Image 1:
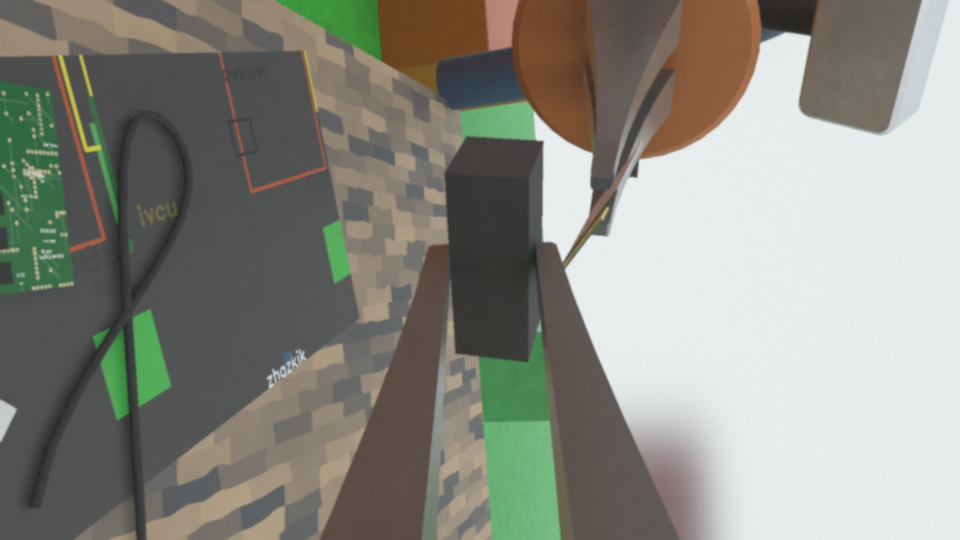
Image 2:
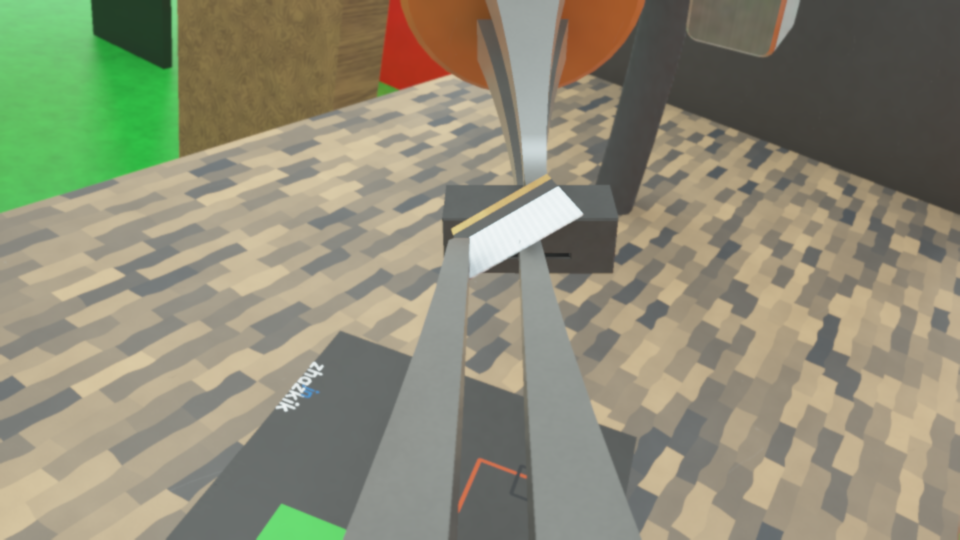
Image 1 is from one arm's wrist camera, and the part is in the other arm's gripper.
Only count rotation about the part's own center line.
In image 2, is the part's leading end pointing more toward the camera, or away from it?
Away
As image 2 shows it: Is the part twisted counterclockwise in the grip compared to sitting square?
Yes
